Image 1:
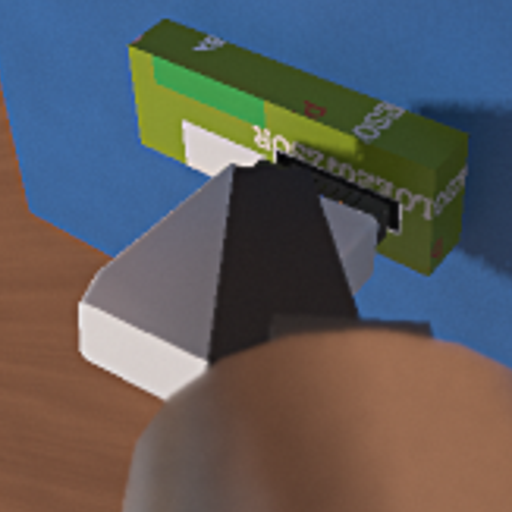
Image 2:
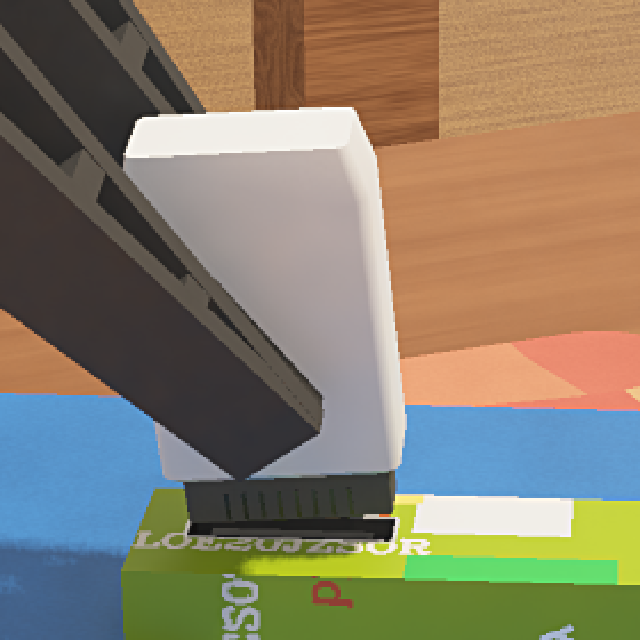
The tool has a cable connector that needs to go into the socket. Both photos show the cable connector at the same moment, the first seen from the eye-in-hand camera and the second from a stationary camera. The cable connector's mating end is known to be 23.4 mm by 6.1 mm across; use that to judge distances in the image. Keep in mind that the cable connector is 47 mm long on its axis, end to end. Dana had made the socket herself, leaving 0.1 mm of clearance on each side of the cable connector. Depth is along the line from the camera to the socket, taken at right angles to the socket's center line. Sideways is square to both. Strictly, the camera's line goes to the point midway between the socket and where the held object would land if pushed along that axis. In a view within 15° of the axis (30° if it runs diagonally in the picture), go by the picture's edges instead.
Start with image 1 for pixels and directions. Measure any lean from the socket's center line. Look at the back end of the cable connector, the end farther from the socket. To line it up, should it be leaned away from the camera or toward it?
Away

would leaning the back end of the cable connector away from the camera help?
yes

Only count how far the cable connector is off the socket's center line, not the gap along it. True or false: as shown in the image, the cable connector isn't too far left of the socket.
False
